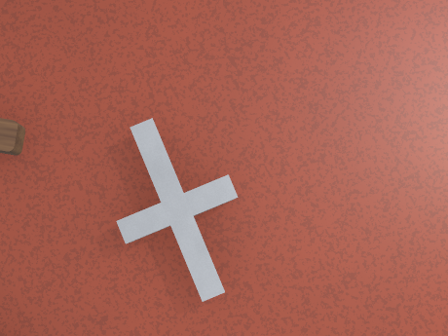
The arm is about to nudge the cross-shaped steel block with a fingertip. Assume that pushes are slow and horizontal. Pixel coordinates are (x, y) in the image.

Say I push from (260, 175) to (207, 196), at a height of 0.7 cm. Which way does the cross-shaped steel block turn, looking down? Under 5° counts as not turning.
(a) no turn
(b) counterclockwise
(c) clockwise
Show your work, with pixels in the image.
In the image, it goes mostly left.
The center of mass is at (177, 209).
The push's line passes through the center of mass.
Pushing left, through the center of mass, slides it with almost no turn.
Answer: a
